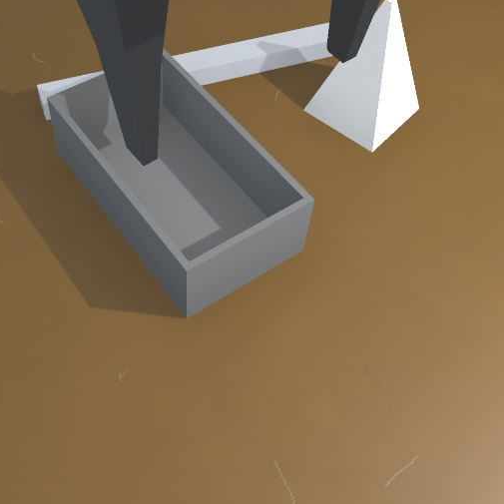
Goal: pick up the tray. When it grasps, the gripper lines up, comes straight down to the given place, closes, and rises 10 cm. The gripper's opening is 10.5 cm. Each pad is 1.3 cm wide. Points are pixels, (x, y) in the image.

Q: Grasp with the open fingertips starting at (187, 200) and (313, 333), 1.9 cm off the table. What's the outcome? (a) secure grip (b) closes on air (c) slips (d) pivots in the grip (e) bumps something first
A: a
